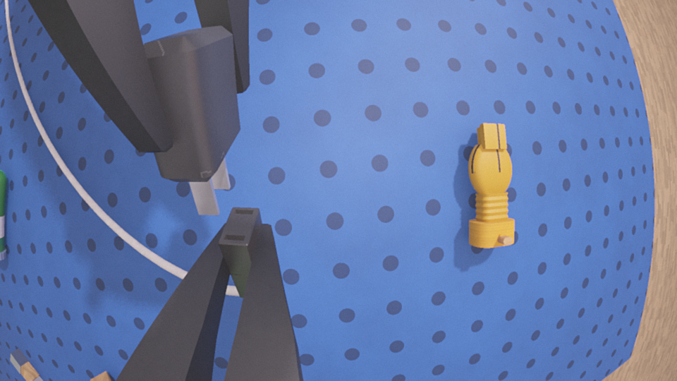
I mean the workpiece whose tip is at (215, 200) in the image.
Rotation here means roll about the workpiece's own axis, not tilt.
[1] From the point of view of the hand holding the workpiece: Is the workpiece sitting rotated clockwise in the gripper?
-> no
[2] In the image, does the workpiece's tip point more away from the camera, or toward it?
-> away
